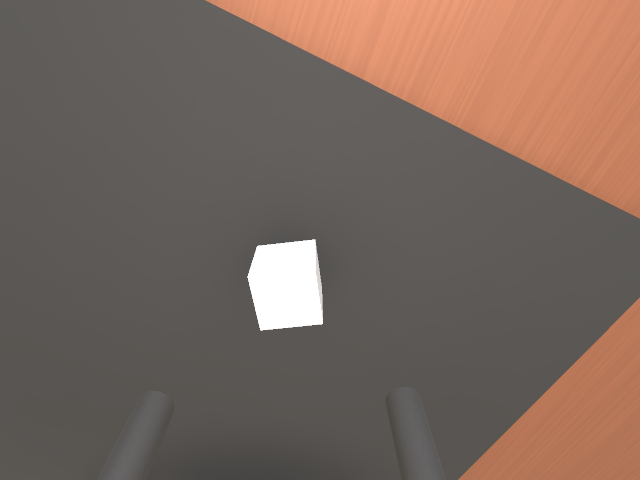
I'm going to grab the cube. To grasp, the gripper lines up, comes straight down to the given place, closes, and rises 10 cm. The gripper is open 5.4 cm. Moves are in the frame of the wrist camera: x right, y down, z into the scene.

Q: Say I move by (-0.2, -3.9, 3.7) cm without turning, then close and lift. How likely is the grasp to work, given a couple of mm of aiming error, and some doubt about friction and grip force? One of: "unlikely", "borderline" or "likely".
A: unlikely

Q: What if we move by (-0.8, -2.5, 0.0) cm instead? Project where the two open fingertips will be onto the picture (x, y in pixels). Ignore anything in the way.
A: (143, 305) and (353, 302)

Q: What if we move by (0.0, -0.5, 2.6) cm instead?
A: (206, 351) and (371, 349)

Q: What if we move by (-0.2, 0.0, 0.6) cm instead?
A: (176, 392) and (374, 389)

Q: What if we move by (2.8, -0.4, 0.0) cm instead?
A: (285, 387) and (494, 383)
